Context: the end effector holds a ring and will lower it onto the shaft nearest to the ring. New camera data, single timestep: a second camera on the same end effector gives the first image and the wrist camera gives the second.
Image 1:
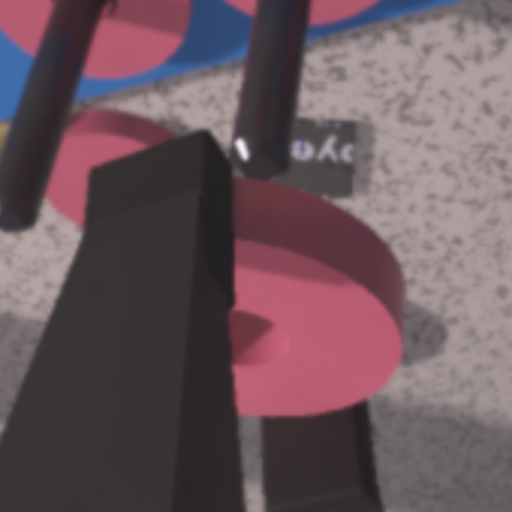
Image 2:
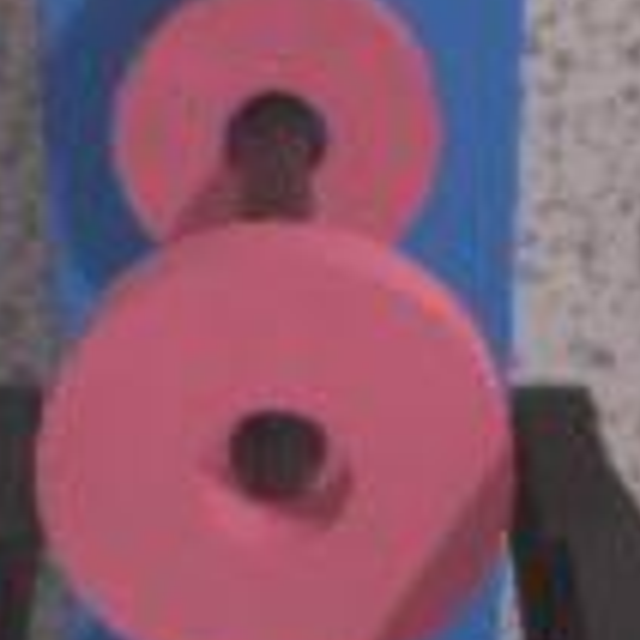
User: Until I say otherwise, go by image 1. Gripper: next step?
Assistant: It's lined up and straight, so guide it straight on.
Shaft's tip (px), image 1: (258, 169)
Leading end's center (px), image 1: (247, 280)
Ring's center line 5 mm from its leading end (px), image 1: (240, 314)
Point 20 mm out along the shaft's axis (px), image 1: (239, 291)
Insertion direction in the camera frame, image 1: [0.11, -0.83, 0.55]
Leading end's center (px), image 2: (276, 435)
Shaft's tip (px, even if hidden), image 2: (275, 331)
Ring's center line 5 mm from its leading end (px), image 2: (275, 462)
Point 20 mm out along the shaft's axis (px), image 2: (275, 433)
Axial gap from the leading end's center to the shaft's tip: 19 mm
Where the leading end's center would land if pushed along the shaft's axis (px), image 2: (276, 339)
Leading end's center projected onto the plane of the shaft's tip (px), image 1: (264, 167)
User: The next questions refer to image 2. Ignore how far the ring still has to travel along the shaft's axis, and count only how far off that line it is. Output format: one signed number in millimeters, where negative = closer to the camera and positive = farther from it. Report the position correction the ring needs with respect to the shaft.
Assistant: -1
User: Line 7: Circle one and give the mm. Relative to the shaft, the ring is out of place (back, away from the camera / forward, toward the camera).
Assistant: Back, away from the camera, 1 mm
